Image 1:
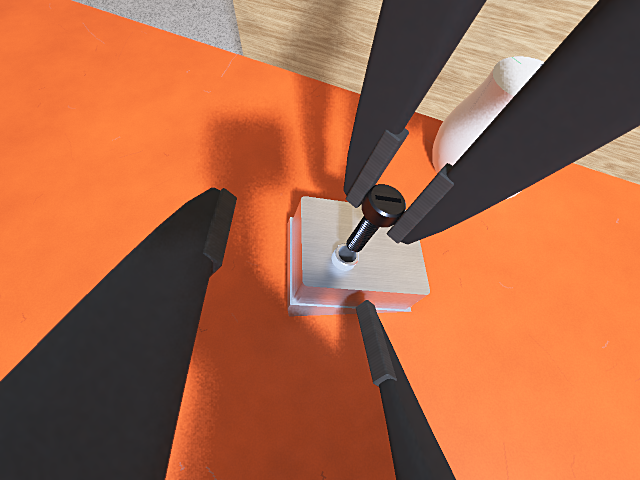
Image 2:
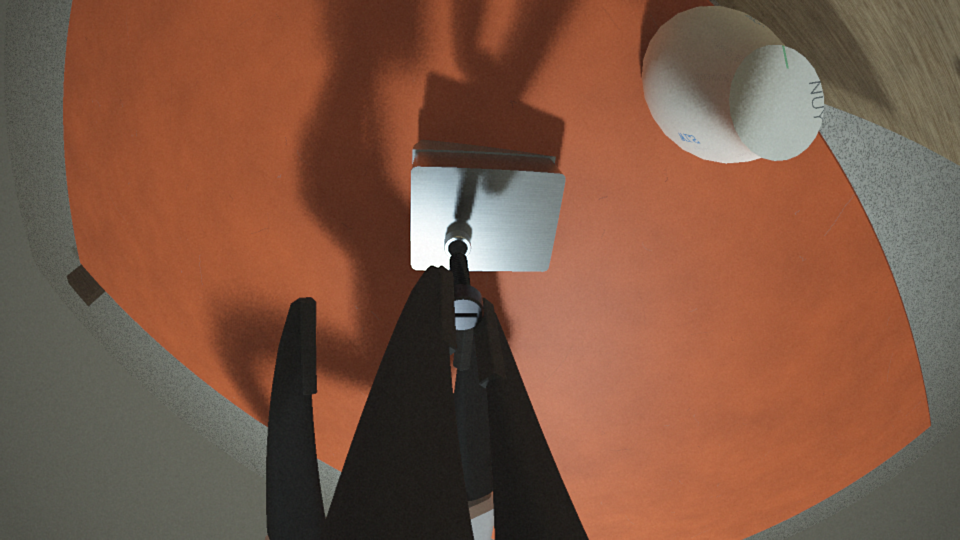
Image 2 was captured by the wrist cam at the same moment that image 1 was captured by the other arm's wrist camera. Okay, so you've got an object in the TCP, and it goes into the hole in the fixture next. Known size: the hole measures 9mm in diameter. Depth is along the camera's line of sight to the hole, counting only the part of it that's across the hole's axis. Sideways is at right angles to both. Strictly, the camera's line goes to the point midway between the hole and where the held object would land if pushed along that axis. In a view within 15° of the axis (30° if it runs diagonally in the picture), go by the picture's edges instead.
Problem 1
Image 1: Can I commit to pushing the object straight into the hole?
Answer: Yes. It's lined up and straight, so guide it straight in.
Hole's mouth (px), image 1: [347, 253]
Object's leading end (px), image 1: [354, 245]
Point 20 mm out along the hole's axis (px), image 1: [363, 232]
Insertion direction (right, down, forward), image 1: [-0.28, 0.49, 0.83]
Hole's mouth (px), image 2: [457, 248]
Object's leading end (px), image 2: [458, 259]
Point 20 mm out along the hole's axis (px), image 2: [459, 274]
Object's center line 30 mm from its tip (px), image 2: [461, 305]
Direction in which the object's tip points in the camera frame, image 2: [-0.08, -0.56, 0.83]
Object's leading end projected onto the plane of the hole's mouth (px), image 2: [457, 248]
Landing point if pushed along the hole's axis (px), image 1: [347, 254]

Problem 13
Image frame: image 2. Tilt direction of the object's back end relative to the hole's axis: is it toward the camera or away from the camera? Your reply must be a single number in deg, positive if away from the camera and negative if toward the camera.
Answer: 0
